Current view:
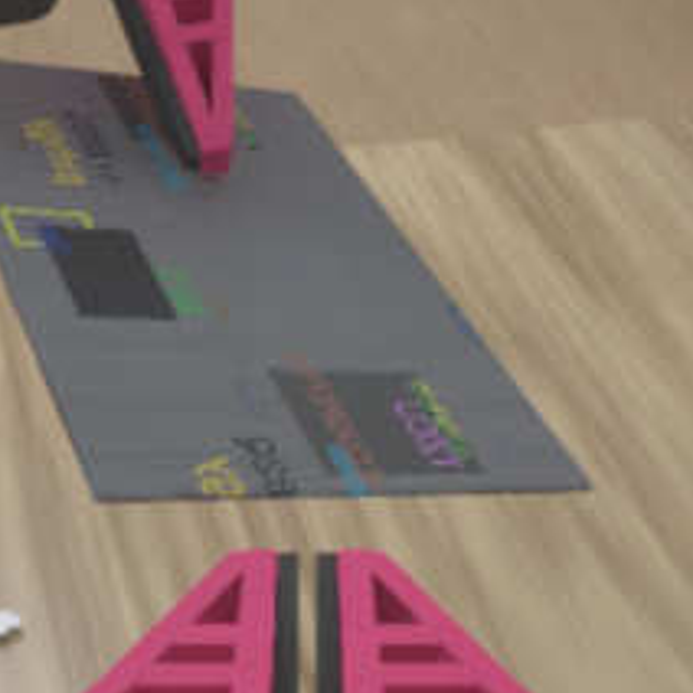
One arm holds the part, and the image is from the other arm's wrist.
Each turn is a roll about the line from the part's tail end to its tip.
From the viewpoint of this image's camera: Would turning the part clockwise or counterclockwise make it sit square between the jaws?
Counterclockwise
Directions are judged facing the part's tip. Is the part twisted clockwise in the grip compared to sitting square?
Yes
